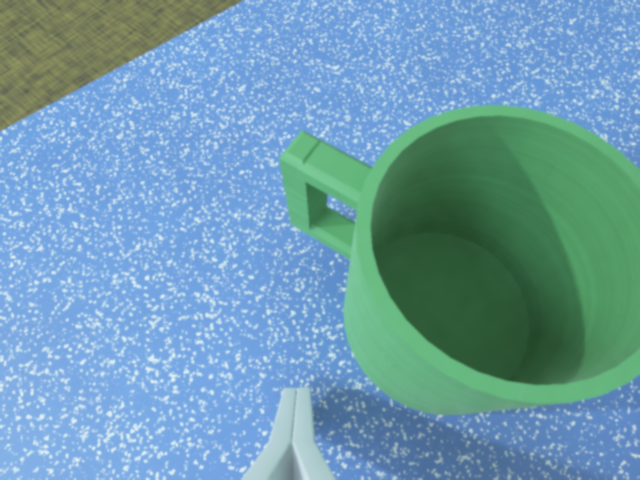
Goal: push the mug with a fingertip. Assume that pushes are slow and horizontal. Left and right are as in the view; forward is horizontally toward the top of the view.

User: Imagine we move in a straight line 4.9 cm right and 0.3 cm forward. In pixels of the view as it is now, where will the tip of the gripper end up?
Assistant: [437, 397]

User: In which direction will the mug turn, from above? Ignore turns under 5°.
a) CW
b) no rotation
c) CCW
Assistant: c
